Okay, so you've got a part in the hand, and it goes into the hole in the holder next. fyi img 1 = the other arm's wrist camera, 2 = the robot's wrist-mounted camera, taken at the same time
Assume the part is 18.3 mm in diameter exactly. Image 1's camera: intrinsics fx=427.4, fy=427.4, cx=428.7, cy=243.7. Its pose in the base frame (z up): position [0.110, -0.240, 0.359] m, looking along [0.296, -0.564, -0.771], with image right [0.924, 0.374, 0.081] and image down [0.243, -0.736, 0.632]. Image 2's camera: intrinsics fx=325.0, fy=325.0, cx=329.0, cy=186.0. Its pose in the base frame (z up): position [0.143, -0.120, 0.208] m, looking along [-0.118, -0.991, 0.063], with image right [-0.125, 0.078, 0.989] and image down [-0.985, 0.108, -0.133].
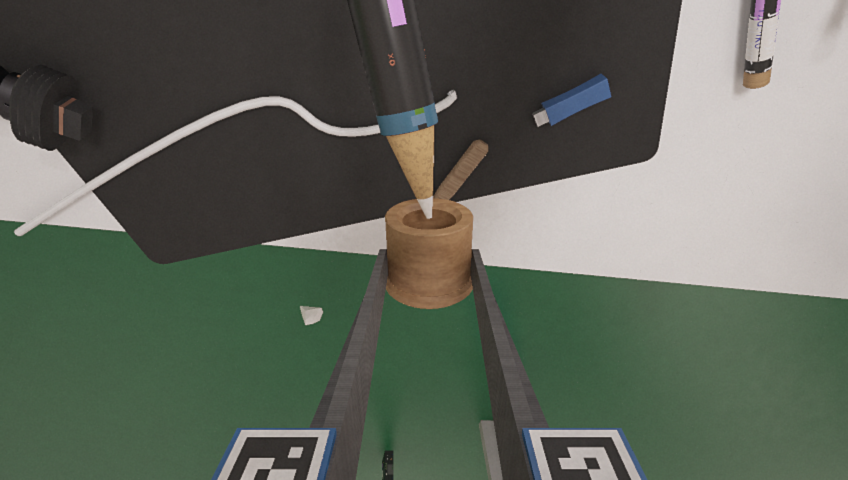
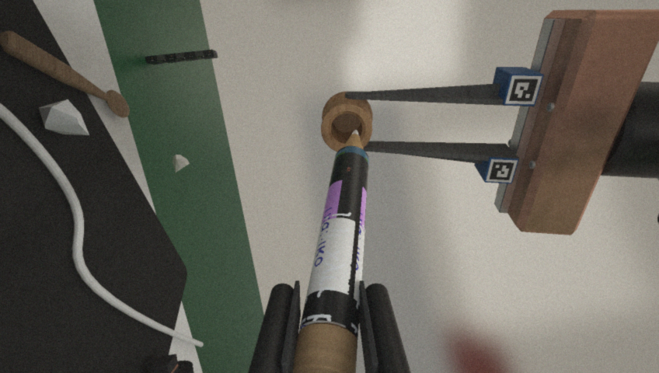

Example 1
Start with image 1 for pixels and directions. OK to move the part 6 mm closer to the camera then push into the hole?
No. That move goes the wrong way. Tilt the part's rear end 11.7° right and 4.0° closer to the camera, pivoting on its leading end. Shift the part 6 mm farther from the camera. Then push it straight in.
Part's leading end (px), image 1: [429, 217]
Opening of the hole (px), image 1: [429, 214]
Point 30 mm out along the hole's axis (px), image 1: [429, 129]
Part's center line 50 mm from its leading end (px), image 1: [394, 61]
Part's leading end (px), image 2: [355, 130]
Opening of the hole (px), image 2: [346, 130]
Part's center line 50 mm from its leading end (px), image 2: [348, 183]
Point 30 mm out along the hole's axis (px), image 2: [345, 148]
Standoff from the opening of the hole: 2 mm
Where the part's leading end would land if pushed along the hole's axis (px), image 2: [355, 130]
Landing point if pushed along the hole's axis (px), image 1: [429, 221]

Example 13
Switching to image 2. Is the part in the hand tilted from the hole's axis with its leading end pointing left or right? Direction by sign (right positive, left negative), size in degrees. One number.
4.0

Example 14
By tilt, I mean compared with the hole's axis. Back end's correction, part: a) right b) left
a
